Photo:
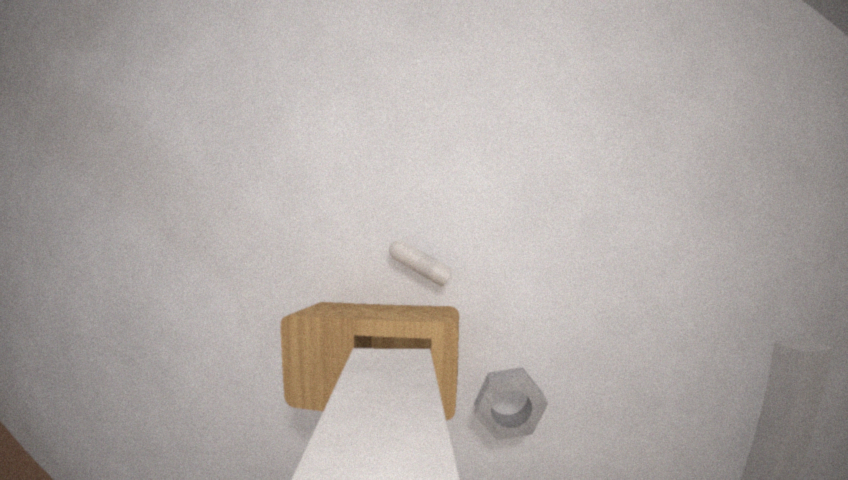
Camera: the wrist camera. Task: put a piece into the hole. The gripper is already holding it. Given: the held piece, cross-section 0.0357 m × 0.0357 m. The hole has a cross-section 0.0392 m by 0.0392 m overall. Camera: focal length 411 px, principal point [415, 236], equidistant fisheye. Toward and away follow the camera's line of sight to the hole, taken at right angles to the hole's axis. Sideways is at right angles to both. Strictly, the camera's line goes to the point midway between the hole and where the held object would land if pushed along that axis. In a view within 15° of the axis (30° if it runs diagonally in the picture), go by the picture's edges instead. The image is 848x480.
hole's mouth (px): [392, 374]
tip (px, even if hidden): [391, 384]
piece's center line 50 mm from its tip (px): [387, 430]
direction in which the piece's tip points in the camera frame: [-0.02, 0.00, 1.00]
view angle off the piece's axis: 20°
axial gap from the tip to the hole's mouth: 12.6 mm
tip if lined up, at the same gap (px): [387, 382]
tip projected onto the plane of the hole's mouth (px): [396, 376]

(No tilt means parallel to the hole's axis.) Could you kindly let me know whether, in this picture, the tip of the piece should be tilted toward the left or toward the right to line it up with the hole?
The tip should be tilted toward the right.

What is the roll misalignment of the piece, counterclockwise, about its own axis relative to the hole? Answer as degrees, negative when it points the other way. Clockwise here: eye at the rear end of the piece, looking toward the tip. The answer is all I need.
0
